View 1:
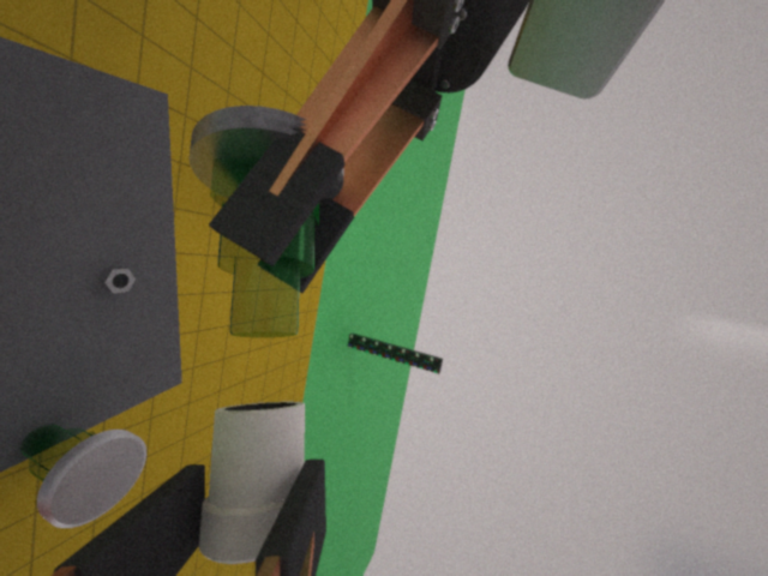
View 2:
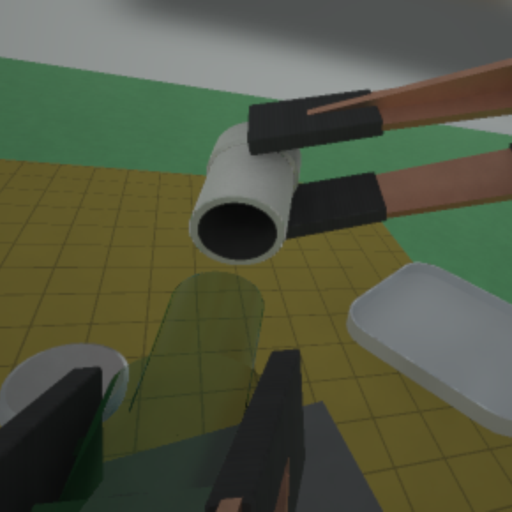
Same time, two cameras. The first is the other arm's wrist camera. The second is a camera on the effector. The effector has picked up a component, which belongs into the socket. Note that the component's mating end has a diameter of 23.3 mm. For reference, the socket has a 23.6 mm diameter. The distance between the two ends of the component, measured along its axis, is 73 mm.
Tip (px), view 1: [265, 334]
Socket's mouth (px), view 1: [261, 406]
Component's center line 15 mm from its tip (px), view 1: [266, 294]
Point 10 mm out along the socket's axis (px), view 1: [263, 376]
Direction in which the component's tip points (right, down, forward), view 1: [0.04, 0.97, -0.23]
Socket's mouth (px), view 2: [237, 232]
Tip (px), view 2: [219, 301]
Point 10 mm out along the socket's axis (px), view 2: [230, 258]
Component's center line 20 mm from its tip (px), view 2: [198, 378]
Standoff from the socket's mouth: 24.4 mm
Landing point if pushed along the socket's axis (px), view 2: [237, 232]
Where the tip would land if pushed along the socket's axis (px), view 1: [261, 406]
